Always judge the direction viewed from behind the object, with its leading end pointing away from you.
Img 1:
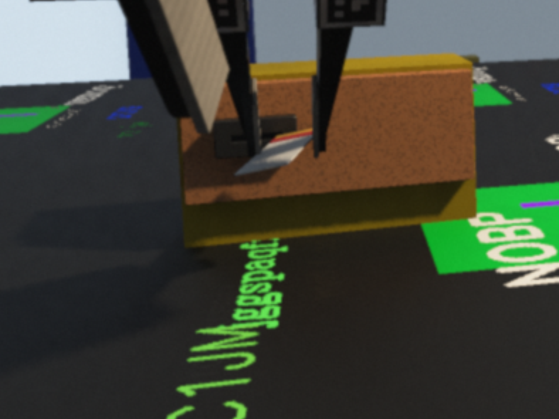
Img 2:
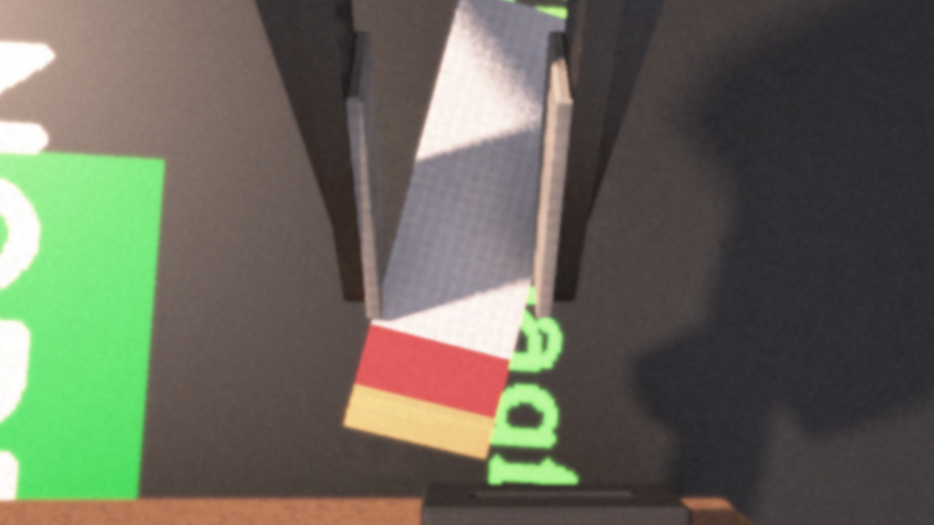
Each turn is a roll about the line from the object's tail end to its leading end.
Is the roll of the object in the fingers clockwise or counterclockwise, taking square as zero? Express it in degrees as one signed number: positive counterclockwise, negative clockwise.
+11
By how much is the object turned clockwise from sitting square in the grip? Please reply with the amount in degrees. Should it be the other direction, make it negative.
-11
